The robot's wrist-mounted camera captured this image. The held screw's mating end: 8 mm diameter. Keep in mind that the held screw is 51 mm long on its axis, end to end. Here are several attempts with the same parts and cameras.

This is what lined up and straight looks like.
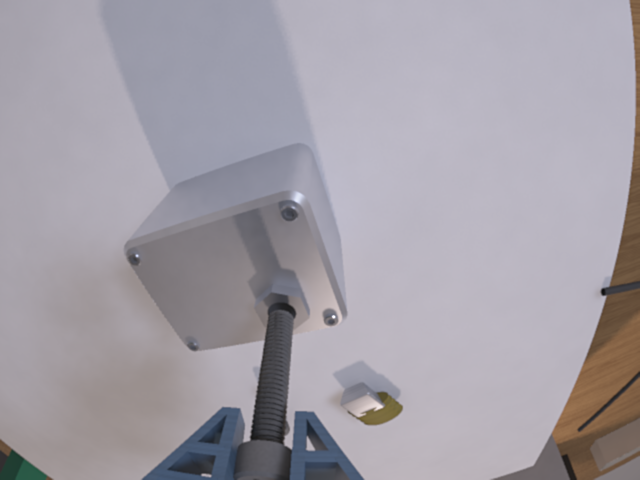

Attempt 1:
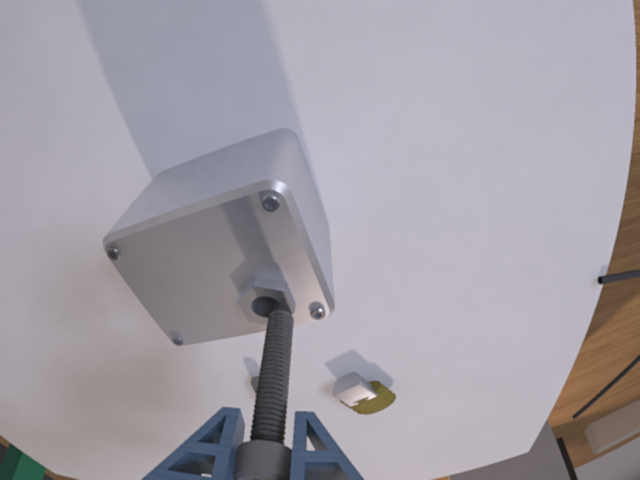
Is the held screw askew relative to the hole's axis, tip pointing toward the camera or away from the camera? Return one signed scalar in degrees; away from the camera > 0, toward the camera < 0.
2.5
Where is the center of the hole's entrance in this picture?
[265, 307]
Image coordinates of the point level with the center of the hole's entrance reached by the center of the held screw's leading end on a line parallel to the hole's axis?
[281, 318]
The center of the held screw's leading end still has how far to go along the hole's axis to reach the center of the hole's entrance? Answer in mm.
0 mm

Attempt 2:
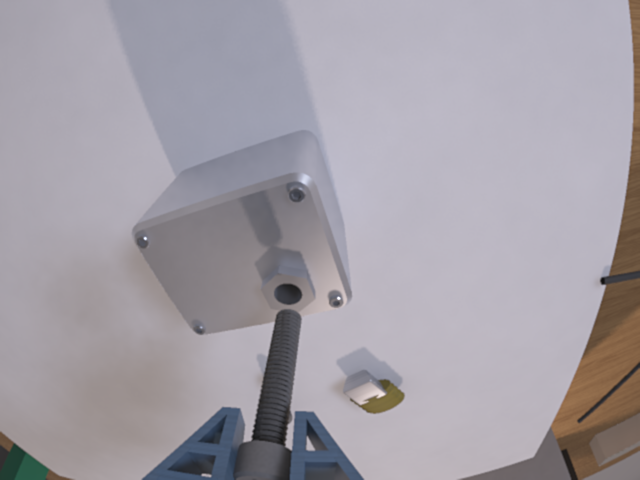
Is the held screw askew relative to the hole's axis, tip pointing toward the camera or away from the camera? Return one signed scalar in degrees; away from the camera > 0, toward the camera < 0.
-0.5
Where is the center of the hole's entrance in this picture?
[288, 294]
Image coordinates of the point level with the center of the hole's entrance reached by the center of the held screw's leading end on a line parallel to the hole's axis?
[290, 300]
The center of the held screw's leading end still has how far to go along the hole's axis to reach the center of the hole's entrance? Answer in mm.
8 mm
